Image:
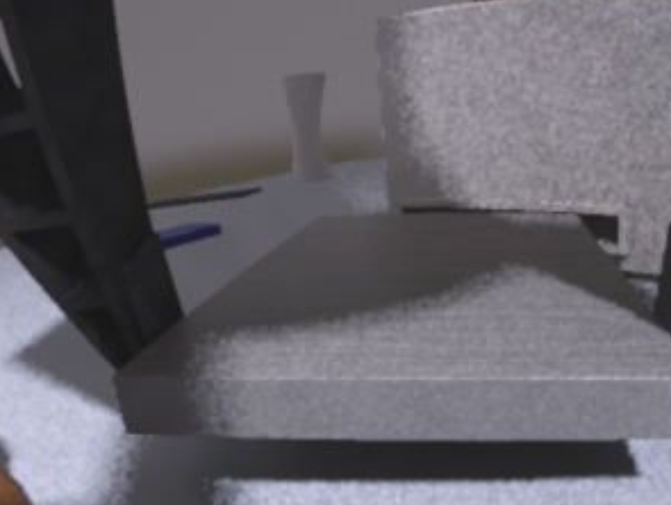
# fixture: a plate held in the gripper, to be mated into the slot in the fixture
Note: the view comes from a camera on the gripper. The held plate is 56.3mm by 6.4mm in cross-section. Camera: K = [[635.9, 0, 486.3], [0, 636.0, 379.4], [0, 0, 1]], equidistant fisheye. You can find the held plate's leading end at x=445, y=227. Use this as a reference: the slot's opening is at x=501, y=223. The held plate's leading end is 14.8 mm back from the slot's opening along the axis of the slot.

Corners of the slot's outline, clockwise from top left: x=400, y=206, x=619, y=215, x=618, y=247, x=402, y=233
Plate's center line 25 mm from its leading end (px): x=437, y=252
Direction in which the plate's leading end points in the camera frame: [0.00, -0.41, 0.91]
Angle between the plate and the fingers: 73.2°
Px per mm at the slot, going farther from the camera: 3.8
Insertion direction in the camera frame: [0.47, -0.37, 0.80]
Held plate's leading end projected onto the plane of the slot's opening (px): x=478, y=216
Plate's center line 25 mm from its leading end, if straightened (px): x=375, y=251
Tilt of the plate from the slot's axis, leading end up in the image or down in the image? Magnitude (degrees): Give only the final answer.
9.6° up
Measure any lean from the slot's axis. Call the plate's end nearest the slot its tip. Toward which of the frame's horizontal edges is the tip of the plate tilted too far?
Toward the top edge
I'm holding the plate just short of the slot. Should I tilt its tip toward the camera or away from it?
Toward the camera.
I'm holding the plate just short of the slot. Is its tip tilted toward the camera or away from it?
Away from the camera.
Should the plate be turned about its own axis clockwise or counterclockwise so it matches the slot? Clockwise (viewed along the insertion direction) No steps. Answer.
Counterclockwise
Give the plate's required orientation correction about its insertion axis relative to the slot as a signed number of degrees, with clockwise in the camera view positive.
-2.7°
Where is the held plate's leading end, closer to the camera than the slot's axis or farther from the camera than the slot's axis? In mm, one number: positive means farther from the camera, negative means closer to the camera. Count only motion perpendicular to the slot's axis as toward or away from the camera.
+5.2
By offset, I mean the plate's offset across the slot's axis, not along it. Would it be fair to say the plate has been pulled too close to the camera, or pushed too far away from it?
pushed
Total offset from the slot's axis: 6.2 mm
